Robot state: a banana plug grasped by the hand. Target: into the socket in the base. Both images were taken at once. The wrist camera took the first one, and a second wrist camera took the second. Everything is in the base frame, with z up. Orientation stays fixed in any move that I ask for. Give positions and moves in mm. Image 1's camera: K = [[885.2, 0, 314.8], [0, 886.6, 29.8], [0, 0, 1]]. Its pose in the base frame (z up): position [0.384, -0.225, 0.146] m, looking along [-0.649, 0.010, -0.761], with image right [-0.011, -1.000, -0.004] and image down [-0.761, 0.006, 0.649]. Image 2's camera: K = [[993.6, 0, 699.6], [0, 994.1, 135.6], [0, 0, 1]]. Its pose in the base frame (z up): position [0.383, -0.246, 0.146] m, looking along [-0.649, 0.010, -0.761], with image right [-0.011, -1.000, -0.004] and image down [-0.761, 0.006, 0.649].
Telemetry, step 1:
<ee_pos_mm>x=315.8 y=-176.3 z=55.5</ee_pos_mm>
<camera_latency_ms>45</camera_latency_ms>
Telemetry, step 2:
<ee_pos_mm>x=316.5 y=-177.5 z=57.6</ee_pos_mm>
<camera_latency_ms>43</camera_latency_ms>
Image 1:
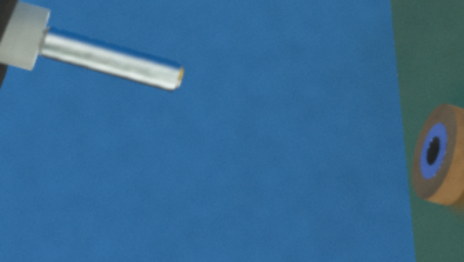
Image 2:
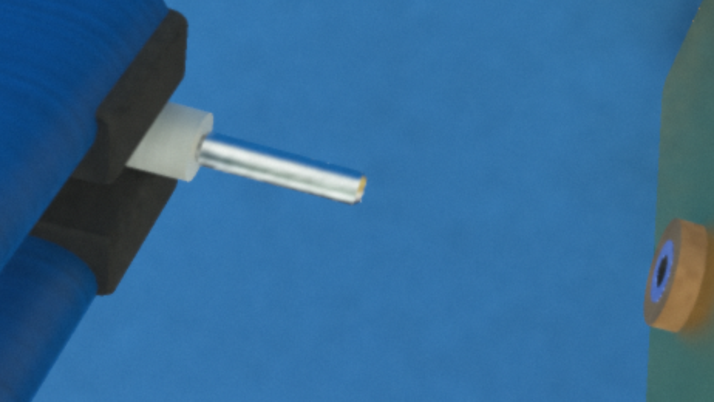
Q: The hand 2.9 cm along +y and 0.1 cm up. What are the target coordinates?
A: x=316.5 y=-148.5 z=58.6

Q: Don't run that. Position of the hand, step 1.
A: x=315.8 y=-176.3 z=55.5

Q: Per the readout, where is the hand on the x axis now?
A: 316.5 mm

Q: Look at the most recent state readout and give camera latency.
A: 43 ms
